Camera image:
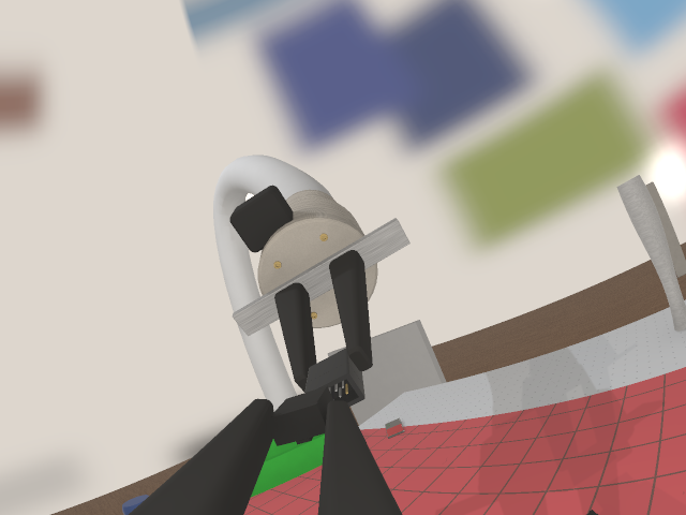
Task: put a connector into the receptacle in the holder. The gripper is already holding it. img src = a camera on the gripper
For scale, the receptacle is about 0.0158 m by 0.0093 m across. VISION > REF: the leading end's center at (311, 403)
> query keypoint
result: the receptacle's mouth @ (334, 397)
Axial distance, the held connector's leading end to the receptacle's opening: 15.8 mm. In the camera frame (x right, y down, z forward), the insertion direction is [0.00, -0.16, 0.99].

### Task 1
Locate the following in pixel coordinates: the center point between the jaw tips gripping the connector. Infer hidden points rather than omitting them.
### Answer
(300, 419)
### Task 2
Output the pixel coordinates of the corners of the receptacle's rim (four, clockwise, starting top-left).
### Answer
(310, 397), (346, 378), (359, 397), (323, 414)
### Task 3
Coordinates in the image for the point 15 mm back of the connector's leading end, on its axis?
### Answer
(300, 419)
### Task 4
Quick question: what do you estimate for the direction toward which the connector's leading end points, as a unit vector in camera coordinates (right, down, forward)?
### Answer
[0.14, 0.05, 0.99]
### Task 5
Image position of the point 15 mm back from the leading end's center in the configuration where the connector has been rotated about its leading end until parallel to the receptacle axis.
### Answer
(308, 429)
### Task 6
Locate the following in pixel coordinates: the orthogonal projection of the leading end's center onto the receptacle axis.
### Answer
(334, 420)
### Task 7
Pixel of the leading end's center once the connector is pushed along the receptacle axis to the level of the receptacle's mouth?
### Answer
(314, 381)
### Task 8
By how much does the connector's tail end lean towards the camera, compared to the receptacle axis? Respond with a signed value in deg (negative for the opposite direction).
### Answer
12
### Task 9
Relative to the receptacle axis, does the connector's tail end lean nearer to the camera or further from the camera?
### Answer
Nearer
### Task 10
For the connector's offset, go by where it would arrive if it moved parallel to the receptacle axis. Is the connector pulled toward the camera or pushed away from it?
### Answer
pulled
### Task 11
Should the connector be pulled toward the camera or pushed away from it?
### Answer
pushed
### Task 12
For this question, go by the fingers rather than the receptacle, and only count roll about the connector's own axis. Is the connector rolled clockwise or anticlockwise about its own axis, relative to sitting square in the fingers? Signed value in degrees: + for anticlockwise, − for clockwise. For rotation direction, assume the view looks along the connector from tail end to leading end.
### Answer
21
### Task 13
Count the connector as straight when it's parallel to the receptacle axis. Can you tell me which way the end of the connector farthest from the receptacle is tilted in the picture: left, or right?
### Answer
Left
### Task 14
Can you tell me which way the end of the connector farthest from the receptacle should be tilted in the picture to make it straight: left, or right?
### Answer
Right
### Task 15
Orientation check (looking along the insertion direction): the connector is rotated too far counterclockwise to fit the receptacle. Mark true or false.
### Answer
False
